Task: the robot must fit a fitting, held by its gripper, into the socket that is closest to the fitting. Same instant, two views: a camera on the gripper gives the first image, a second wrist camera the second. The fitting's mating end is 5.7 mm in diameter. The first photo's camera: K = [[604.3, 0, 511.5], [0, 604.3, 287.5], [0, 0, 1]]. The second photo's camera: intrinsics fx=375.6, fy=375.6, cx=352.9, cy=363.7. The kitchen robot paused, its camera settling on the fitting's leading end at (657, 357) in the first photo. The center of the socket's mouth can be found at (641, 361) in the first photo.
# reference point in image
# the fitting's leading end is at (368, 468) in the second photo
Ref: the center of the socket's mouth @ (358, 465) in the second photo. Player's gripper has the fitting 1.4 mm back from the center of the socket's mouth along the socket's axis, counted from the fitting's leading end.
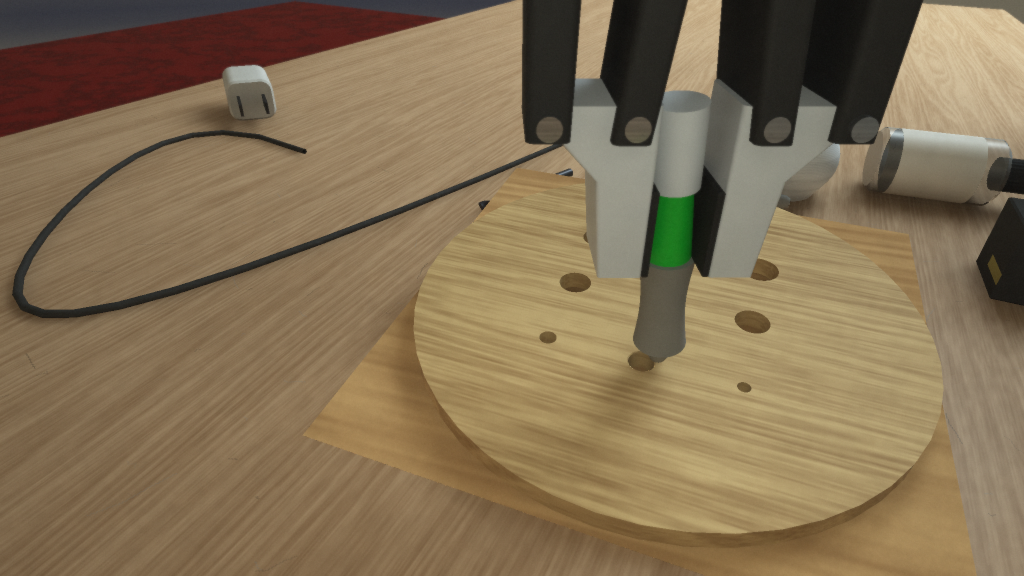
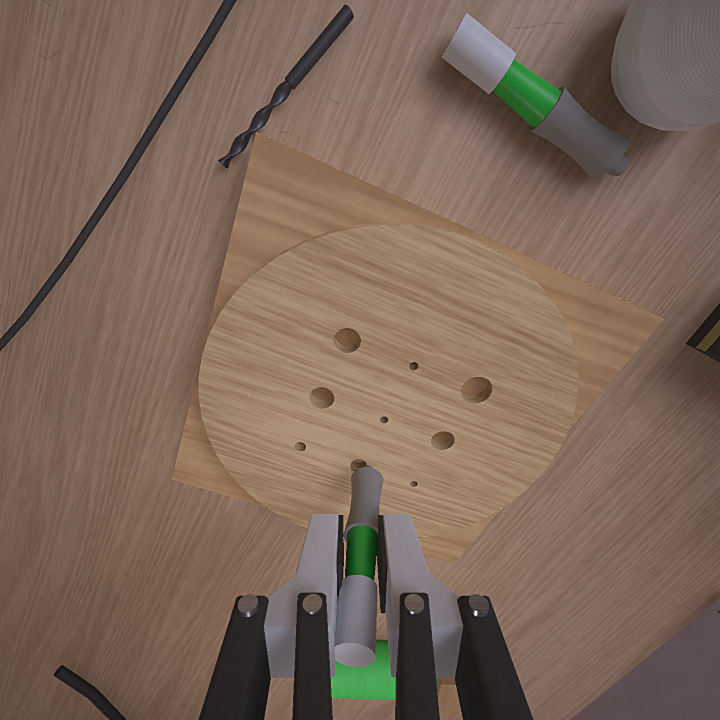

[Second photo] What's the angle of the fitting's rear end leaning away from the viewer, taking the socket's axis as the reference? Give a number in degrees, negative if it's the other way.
-1

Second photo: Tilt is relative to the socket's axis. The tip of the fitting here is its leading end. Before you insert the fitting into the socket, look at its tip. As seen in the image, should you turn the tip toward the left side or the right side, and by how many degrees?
The left side, 4 degrees

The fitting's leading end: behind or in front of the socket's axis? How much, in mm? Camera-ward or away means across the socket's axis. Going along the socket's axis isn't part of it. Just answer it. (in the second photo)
0.2 mm behind
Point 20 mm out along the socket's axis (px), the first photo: (651, 300)
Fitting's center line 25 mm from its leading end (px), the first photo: (664, 276)
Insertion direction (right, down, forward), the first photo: [0.02, 0.78, 0.63]
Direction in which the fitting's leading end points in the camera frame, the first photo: [0.08, 0.79, 0.61]
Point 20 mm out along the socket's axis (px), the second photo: (357, 505)
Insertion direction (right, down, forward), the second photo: [0.03, -0.47, 0.88]
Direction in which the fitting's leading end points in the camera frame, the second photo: [0.09, -0.45, 0.89]
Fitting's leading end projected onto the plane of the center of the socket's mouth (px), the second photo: (368, 466)
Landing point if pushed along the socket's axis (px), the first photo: (656, 361)

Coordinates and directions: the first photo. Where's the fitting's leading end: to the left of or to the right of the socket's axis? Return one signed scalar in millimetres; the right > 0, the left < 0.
3.7
